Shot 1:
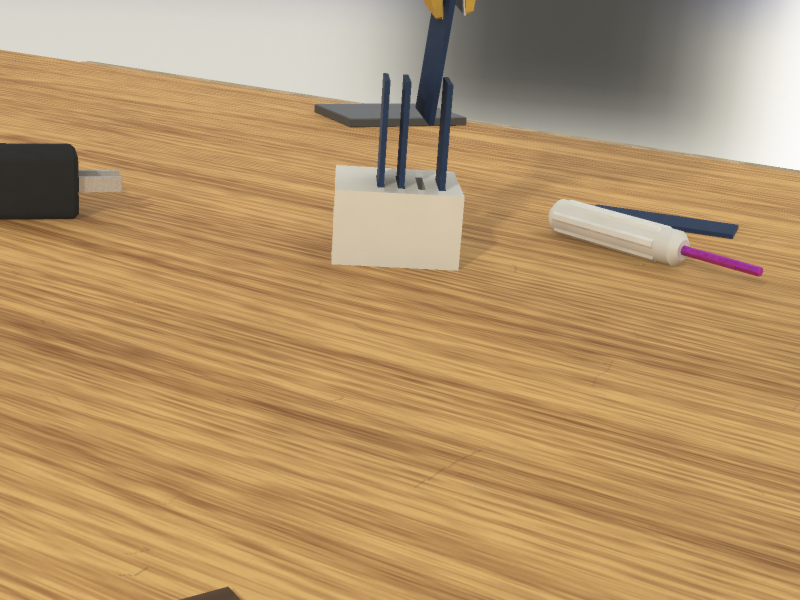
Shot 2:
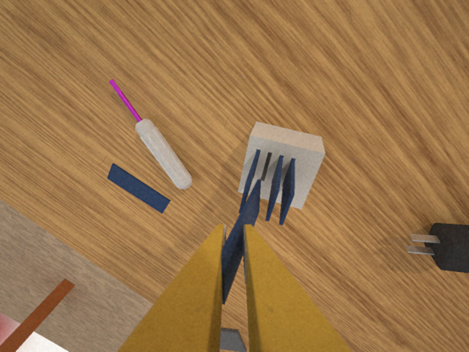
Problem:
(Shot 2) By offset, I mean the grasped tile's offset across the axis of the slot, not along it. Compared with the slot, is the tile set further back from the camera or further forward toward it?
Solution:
Further back
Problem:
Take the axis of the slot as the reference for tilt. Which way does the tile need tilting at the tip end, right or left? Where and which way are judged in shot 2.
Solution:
Left
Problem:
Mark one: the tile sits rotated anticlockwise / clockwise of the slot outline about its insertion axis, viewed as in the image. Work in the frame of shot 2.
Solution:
anticlockwise
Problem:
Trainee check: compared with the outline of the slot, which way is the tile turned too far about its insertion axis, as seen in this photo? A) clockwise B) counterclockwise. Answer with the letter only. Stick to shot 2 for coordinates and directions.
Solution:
B
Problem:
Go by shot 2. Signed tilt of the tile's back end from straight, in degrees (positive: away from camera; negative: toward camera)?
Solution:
-7°
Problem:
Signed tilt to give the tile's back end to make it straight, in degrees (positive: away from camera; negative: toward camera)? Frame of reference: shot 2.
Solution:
+7°
